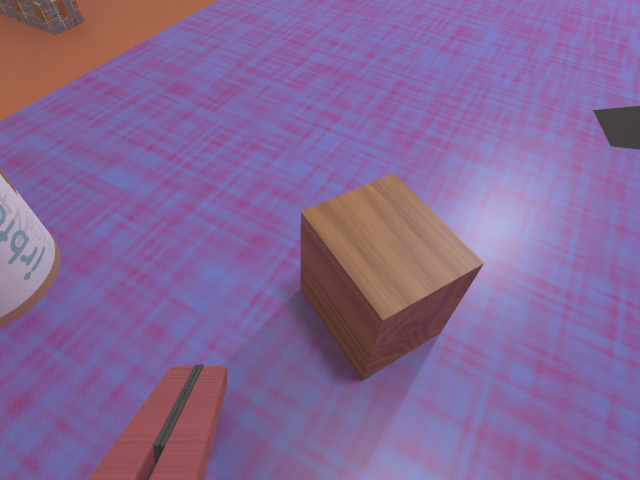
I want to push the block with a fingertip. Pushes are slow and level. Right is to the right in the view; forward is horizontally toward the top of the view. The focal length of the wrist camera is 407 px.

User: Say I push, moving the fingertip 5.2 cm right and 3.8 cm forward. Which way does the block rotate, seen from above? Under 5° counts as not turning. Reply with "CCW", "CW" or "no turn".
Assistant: CW
